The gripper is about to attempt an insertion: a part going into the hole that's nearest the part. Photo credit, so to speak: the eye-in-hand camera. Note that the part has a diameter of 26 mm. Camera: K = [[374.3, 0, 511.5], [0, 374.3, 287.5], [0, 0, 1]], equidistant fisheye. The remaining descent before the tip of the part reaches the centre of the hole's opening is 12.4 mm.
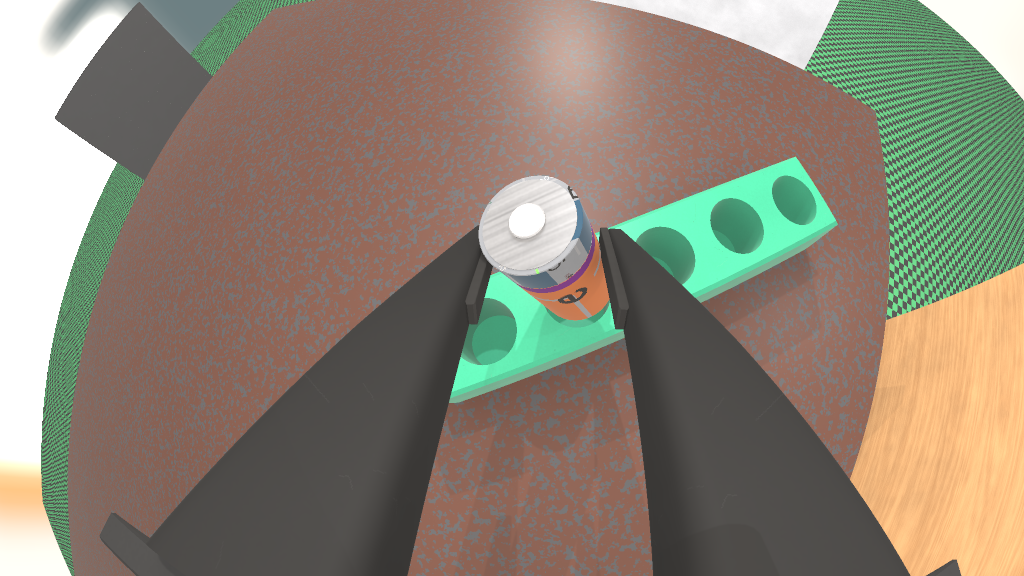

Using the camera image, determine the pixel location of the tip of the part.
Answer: (576, 284)

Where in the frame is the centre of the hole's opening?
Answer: (576, 293)

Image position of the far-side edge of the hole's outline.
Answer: (577, 261)

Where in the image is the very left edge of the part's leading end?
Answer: (541, 285)

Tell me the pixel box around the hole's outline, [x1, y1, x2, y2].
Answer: [542, 261, 610, 327]

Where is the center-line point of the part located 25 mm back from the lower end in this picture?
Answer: (557, 259)

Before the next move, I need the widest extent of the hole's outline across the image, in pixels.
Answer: 69 px

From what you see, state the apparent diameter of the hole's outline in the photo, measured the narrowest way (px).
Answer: 66 px

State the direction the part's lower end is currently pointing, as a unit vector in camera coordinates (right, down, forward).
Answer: [0.38, 0.28, 0.88]

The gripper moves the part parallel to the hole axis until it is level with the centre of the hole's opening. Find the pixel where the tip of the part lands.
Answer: (576, 293)

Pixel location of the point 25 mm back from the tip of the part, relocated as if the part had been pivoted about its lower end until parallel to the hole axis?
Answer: (577, 259)
